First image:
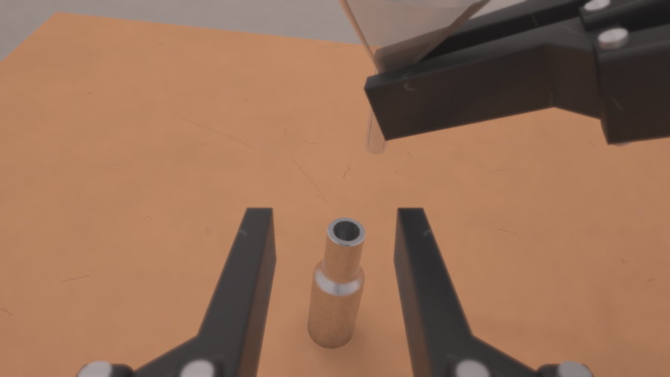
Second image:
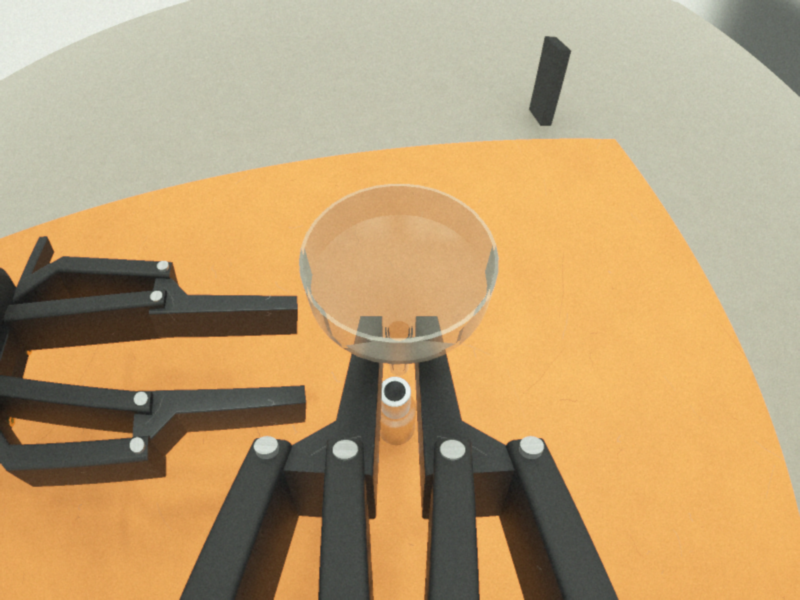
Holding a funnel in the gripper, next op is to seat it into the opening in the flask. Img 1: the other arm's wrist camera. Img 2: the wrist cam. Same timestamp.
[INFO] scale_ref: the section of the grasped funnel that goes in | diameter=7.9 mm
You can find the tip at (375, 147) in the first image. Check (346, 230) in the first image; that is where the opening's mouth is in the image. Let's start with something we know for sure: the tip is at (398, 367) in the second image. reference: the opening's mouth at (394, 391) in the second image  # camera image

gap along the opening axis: 36 mm
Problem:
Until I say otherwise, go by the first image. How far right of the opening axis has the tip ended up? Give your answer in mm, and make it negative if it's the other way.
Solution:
4
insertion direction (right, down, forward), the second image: [0.00, 0.53, 0.85]
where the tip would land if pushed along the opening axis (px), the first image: (359, 229)
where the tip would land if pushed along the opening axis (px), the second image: (399, 400)
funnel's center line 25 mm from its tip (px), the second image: (398, 332)
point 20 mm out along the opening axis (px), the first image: (353, 188)
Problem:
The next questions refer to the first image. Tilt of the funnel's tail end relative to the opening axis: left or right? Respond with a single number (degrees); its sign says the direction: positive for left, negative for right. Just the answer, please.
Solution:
0
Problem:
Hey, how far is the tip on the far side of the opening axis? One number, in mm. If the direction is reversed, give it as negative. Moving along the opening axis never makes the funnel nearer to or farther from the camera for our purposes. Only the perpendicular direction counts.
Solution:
2
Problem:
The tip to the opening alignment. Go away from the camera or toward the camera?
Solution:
toward
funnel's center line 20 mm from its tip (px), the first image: (386, 89)
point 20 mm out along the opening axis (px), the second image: (394, 373)
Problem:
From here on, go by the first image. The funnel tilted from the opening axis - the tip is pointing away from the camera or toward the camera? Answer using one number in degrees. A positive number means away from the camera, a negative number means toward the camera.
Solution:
0
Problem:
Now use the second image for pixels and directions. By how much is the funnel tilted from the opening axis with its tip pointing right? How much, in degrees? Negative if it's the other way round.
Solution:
0
